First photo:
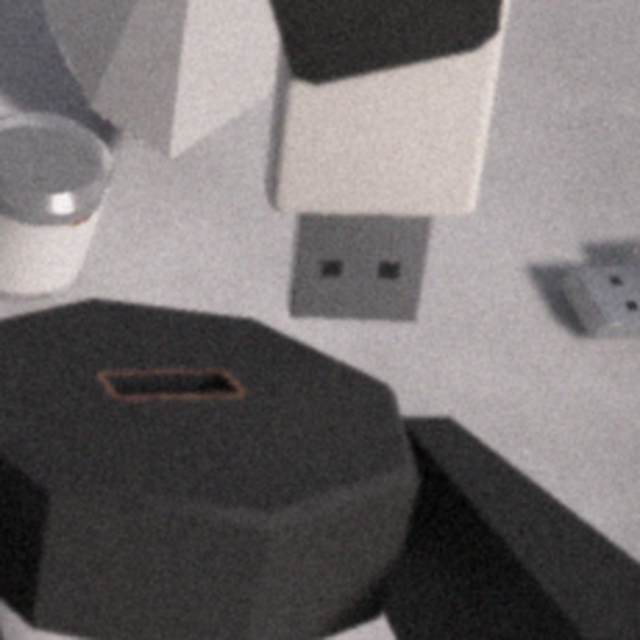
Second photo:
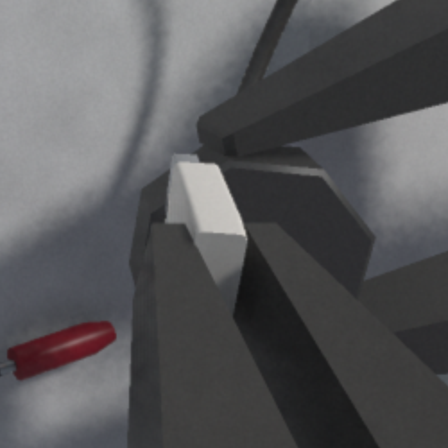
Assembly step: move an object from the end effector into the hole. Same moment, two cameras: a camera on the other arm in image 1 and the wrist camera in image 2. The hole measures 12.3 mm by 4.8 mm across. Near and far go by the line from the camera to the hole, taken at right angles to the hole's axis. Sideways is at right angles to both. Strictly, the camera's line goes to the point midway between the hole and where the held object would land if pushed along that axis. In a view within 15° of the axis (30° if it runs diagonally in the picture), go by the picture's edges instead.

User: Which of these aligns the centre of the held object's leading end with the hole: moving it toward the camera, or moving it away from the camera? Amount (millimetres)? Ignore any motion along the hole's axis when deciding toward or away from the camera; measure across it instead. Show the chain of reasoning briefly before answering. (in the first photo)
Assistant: The first photo: tip at (349, 313), hole at (170, 384)
The second photo: tip at (180, 182), hole at (248, 266)
Let g be the gap along the axis, d the offset away from the first photo's camera, and s the offset to the right in the first photo
s ≈ 15.0 mm
In the first photo it looks 10.5 mm out along the axis: 0.9 g + 0.44 d - 0.03 s = 10.5
In the second photo it looks -19.5 mm out along the axis: 0.47 g - 0.61 d - 0.64 s = -19.5
Solving: g = 3.1 mm, d = 18.6 mm
Final answer: 18.6 mm toward
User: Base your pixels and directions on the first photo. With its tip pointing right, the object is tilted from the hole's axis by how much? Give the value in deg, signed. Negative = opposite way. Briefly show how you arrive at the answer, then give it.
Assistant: Tip at (349, 313)
20 mm back along its center line: (374, 126)
If it were straight, that would be at (393, 129)
The difference has a component of 18.9 px left
At about 11.33 px/mm, that's 18.9 / 11.33 = 1.7 mm
Its rear end leans asin(1.7 / 20) = 5° that way, so its tip points right
Final answer: +5
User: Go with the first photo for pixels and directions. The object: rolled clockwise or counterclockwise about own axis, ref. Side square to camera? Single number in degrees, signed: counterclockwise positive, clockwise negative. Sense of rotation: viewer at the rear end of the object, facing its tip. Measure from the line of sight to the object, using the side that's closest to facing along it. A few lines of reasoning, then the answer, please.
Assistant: Across its tip, its midline runs from (287, 310) to (413, 315)
Square to the camera, that would run from (287, 307) to (414, 319)
So it's rolled about 10° counterclockwise
Final answer: +10
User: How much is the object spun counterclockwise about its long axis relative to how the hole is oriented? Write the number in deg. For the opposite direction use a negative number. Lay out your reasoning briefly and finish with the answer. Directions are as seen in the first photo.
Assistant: Across its tip, its midline runs from (287, 310) to (413, 315)
Matched to the hole, that would run from (293, 318) to (406, 308)
So it's rolled about 20° clockwise
Final answer: -20
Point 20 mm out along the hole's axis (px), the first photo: (204, 193)
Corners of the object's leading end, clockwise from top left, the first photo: (285, 303), (409, 308), (418, 324), (289, 318)
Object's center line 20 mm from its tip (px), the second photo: (195, 229)
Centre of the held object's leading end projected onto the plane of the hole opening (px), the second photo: (177, 177)
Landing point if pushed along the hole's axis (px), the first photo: (343, 339)
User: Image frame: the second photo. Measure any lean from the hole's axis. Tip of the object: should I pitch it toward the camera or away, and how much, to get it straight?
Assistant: Away, 3°
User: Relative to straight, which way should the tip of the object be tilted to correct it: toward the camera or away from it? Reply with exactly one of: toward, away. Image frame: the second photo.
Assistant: away
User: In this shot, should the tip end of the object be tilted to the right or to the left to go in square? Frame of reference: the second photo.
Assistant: It should be tilted to the left.
